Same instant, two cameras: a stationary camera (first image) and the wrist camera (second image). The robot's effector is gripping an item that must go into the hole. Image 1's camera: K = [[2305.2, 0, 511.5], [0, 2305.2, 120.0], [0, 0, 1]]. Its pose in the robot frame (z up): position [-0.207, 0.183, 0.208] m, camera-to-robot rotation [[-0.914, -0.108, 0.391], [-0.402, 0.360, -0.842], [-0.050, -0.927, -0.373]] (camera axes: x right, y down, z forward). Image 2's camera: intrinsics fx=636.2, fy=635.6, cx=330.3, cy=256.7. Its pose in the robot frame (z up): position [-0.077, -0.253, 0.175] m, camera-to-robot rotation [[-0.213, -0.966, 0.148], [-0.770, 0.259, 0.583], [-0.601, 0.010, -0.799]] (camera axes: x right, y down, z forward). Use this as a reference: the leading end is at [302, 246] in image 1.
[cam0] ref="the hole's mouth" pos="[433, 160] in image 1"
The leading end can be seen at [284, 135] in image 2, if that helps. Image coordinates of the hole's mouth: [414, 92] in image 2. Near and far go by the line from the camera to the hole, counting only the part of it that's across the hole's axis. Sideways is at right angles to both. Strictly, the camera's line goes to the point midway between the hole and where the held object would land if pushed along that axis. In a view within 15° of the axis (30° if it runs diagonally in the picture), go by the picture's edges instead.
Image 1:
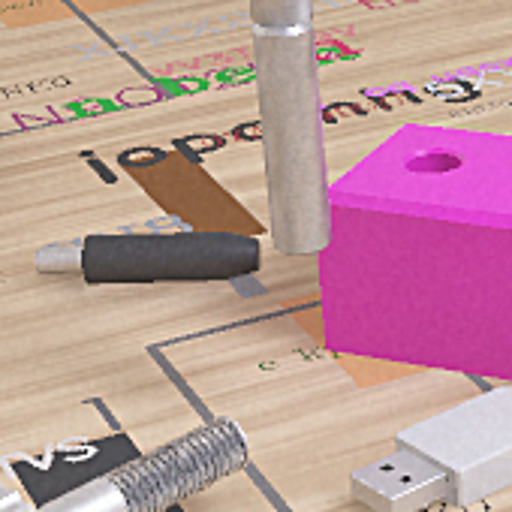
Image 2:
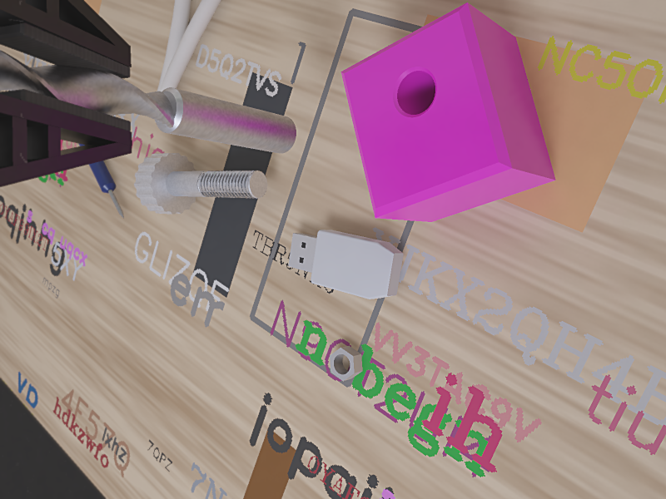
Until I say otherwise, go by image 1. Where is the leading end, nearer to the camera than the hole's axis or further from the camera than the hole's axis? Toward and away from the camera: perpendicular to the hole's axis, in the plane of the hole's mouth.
nearer
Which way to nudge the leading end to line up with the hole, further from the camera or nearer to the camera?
further
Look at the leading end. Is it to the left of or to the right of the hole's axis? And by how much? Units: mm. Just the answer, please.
25.6 mm left
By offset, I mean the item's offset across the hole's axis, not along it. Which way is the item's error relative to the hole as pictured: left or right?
Left
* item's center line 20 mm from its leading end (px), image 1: [293, 144]
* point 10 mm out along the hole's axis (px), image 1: [430, 113]
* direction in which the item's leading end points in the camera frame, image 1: [0.05, 0.93, 0.37]
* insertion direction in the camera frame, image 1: [0.05, 0.93, 0.37]
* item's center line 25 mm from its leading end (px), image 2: [221, 121]
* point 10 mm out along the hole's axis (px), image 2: [393, 83]
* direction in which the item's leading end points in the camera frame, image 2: [0.60, -0.01, 0.80]
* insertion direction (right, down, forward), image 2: [0.60, -0.01, 0.80]
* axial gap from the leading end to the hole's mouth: 0.1 mm
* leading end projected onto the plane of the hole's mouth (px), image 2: [284, 135]
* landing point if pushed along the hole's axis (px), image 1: [303, 247]
